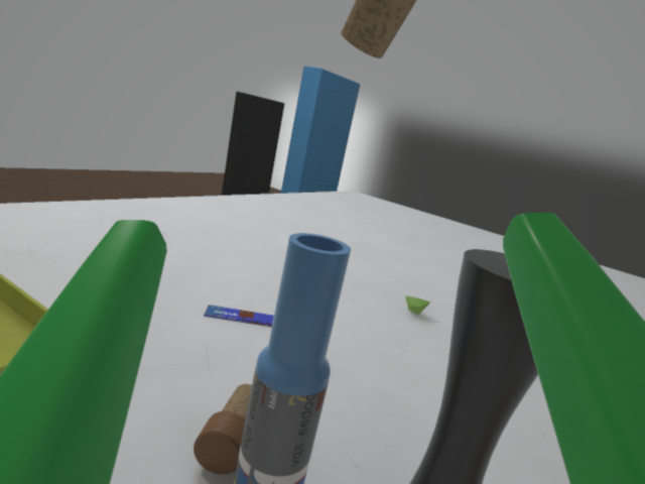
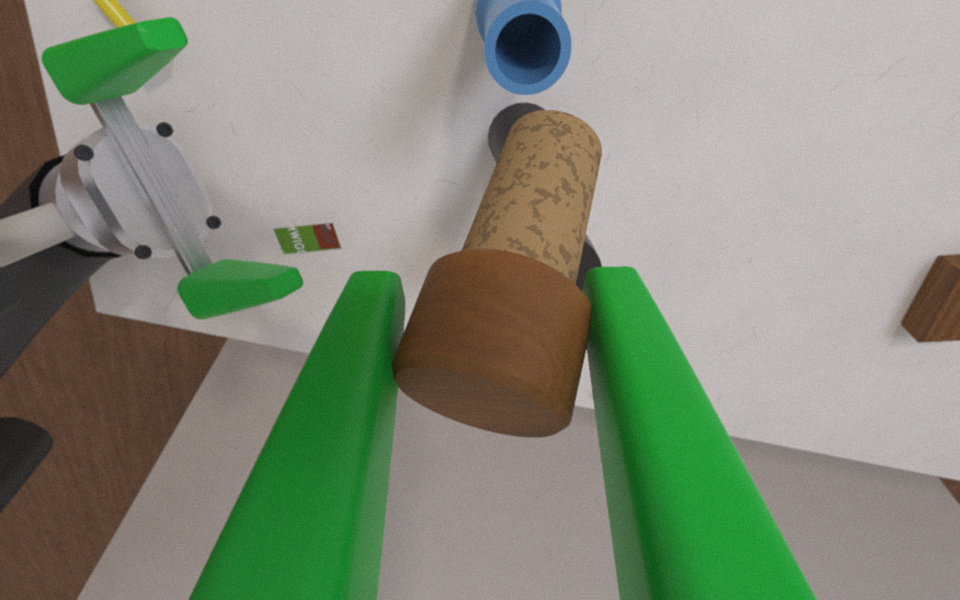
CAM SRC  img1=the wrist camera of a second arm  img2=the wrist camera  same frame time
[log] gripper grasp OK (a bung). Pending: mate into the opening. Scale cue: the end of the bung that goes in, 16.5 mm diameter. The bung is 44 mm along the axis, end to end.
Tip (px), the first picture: x=361, y=44
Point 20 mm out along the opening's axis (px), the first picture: x=331, y=189
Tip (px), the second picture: x=553, y=148
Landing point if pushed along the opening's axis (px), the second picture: x=527, y=49
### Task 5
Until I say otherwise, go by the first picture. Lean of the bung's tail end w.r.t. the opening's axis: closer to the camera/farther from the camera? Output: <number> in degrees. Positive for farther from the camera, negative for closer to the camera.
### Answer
-22
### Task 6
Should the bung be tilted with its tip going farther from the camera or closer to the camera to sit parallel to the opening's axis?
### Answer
Closer
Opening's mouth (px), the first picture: x=320, y=243
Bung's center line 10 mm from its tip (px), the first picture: x=378, y=14
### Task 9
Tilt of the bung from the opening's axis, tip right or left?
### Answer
Left
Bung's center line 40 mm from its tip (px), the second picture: x=485, y=374
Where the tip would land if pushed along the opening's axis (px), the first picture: x=319, y=242
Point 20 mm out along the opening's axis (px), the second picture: x=533, y=70
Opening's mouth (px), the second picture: x=527, y=50
